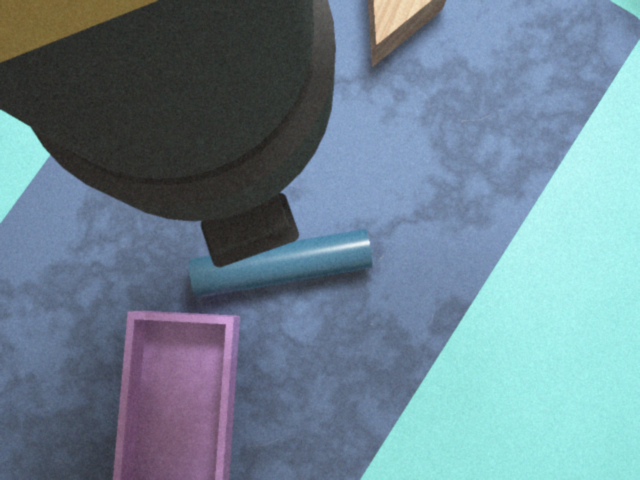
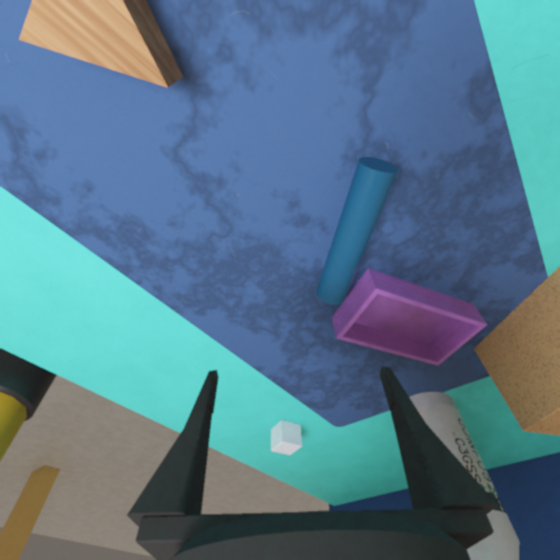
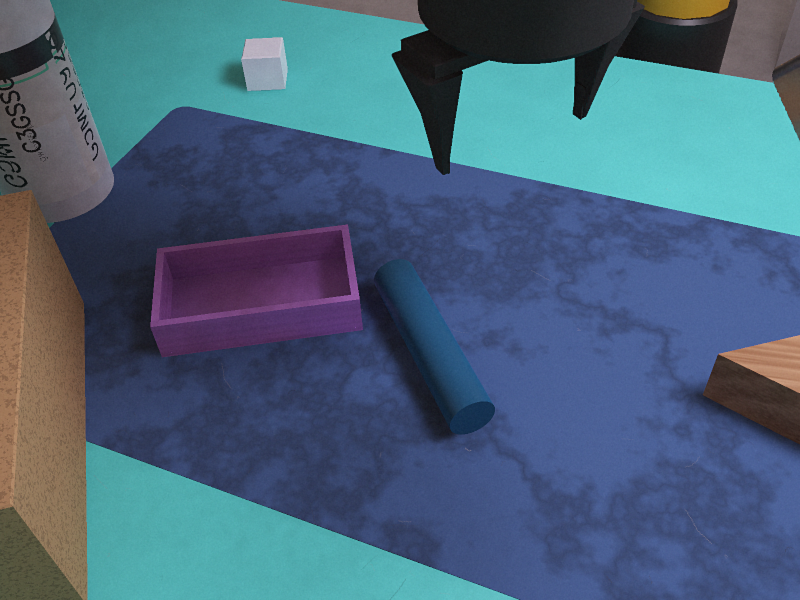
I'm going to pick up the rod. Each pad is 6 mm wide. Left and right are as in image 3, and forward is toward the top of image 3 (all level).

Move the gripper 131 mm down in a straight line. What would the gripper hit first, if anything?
The rod
